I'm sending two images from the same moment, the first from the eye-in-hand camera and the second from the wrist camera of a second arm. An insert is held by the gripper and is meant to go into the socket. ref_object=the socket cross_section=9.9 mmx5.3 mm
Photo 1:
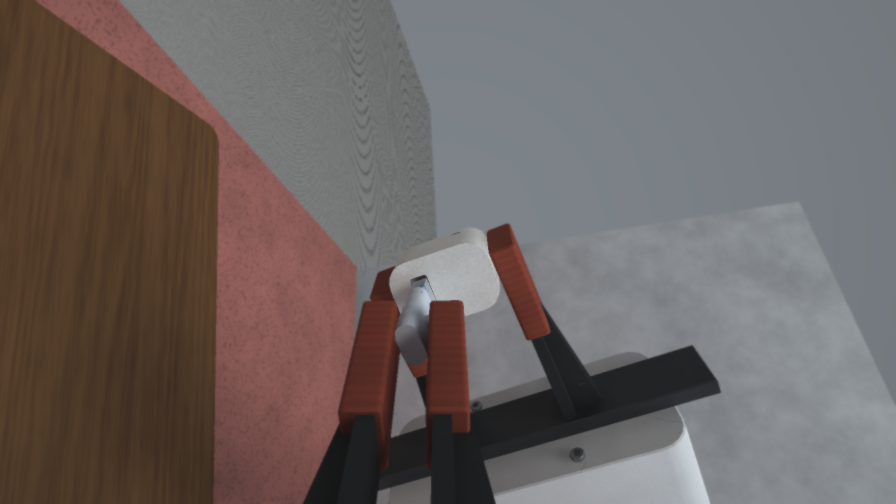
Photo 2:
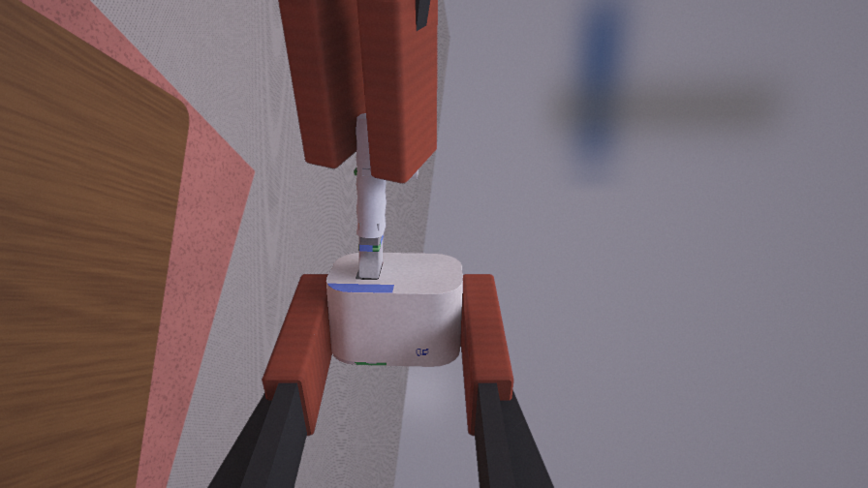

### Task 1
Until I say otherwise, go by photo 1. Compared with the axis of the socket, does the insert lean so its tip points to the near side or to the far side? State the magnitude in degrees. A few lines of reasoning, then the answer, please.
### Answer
Tip at (425, 293)
30 mm back along its center line: (413, 336)
If it were straight, that would be at (409, 340)
The difference has a component of 4.7 px to the near side
At about 3.84 px/mm, that's 4.7 / 3.84 = 1.2 mm
Its back end leans asin(1.2 / 30) = 2° that way, so its tip points to the far side
Final answer: 2 deg to the far side
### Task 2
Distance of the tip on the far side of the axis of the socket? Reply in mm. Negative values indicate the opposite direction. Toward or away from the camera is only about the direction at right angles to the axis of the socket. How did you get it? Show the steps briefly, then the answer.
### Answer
Photo 1: tip at (425, 293), socket at (423, 292)
Photo 2: tip at (371, 269), socket at (369, 270)
Let g be the gap along the axis, d the offset away from photo 1's camera, and s the offset to the right in photo 1
s ≈ 0.6 mm
In photo 1 it looks 0.3 mm out along the axis: 0.38 g + 0.92 d - 0.01 s = 0.3
In photo 2 it looks 0.0 mm out along the axis: 0.9 g - 0.29 d - 0.33 s = 0.0
Solving: g = 0.3 mm, d = 0.2 mm
Final answer: 0.2
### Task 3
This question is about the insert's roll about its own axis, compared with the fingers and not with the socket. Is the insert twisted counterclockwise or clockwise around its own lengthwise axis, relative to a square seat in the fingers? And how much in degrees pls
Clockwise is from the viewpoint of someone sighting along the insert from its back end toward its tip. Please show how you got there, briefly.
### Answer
Across its tip, its midline runs from (418, 296) to (432, 291)
Square in the fingers, that would run from (418, 293) to (432, 293)
So it's rolled about 21° counterclockwise
Final answer: 21 deg counterclockwise
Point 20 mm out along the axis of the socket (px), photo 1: (413, 320)
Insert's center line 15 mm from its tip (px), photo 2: (371, 208)
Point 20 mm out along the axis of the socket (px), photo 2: (366, 187)
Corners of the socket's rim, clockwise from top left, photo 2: (362, 260), (383, 261), (378, 279), (354, 279)
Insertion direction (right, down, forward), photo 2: [-0.01, 0.93, 0.37]
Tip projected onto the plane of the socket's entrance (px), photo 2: (371, 271)
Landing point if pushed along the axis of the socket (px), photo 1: (425, 293)
